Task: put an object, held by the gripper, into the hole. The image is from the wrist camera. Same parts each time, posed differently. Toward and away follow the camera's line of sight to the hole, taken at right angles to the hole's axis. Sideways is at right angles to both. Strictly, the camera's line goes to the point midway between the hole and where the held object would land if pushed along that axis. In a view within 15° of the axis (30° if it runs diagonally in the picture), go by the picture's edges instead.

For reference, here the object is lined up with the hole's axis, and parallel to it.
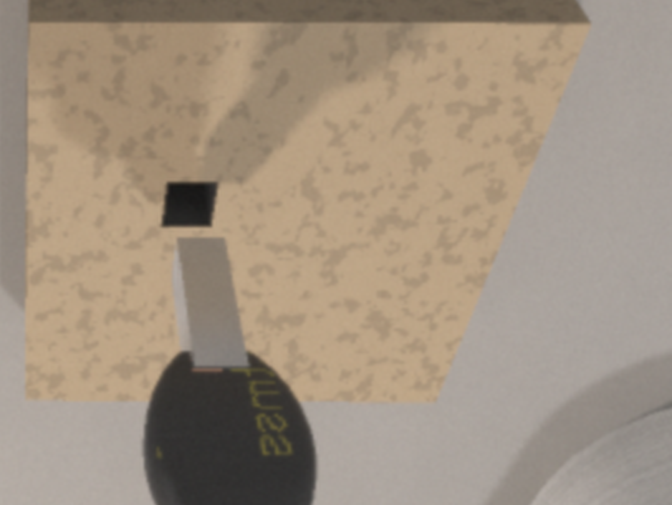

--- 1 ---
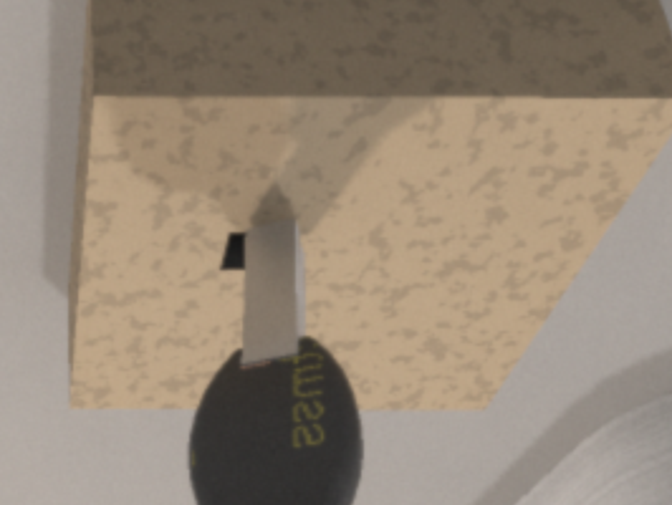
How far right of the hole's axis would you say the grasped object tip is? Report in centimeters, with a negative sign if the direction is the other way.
0.25
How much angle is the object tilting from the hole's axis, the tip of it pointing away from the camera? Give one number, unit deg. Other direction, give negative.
11
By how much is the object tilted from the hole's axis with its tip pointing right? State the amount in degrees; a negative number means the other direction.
5
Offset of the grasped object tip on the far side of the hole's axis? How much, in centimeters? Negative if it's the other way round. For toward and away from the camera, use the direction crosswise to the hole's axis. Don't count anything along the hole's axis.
-0.23
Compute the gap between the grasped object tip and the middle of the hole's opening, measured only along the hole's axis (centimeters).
0.13 cm

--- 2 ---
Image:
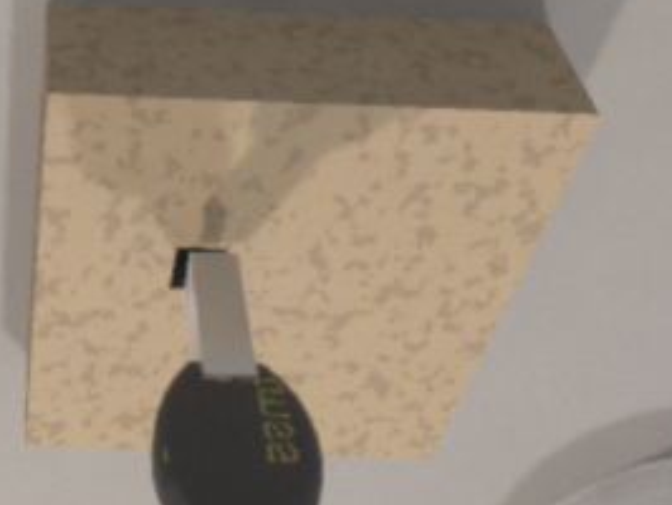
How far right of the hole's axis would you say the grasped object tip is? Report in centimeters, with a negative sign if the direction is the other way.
0.12
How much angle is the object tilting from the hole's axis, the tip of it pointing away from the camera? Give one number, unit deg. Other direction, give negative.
3
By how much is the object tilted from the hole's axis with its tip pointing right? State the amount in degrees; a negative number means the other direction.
1
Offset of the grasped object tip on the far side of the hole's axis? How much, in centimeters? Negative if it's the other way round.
-0.29
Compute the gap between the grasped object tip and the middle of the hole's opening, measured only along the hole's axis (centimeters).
0.45 cm

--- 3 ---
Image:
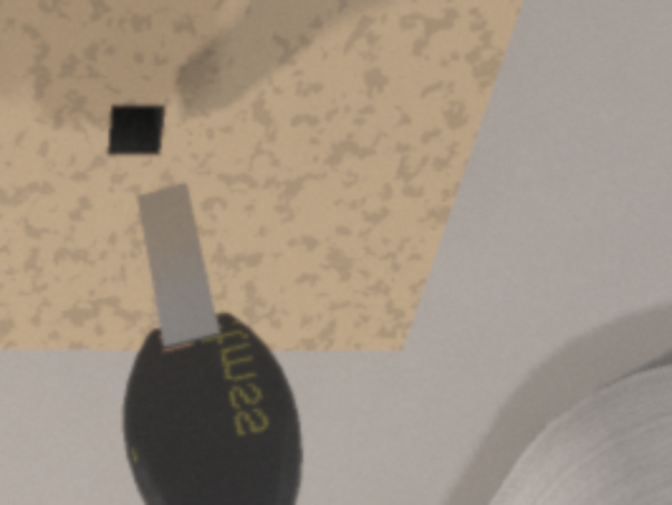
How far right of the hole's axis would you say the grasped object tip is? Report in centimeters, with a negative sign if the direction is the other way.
0.19
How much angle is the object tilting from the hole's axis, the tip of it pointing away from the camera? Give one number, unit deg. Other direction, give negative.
-9
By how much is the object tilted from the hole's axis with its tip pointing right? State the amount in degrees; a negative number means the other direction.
-2
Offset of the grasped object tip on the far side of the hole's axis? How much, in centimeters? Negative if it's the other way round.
0.21
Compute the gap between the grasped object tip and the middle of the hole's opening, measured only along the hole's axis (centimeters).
1.09 cm

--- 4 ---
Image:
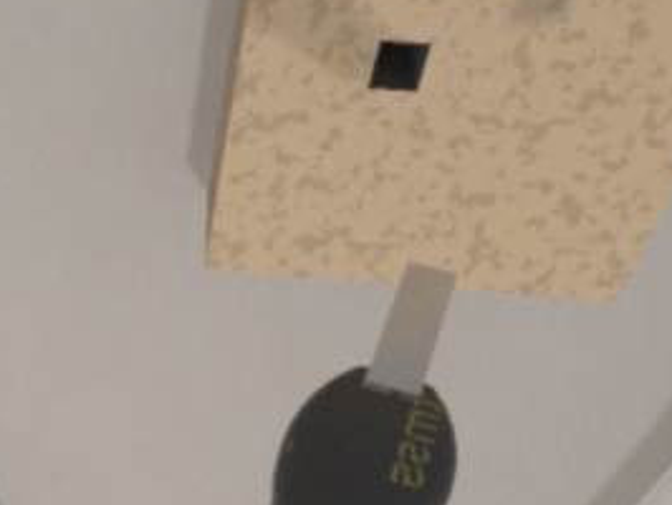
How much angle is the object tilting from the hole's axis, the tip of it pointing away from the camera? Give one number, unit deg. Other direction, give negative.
7
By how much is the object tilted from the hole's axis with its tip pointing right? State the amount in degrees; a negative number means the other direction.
15
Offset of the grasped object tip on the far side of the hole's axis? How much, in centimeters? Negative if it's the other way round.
0.79
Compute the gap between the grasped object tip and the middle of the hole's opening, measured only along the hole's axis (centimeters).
2.77 cm

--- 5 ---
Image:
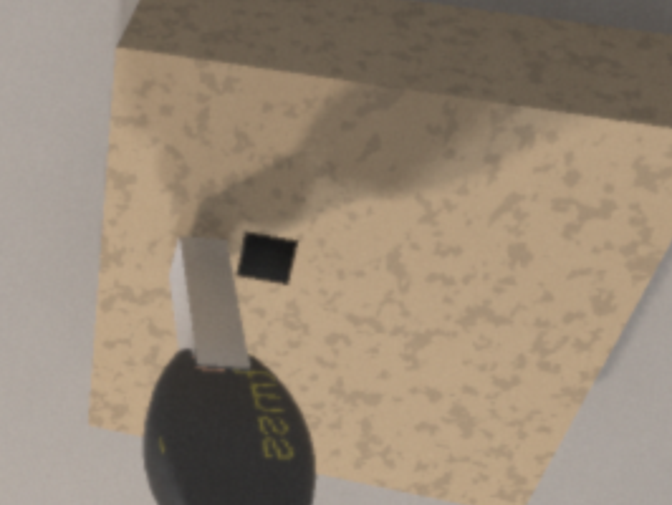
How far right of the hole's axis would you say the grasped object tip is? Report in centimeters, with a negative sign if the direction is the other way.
-0.67
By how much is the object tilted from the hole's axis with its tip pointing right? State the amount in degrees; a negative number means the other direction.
-16
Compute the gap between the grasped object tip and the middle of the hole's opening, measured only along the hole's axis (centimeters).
0.26 cm
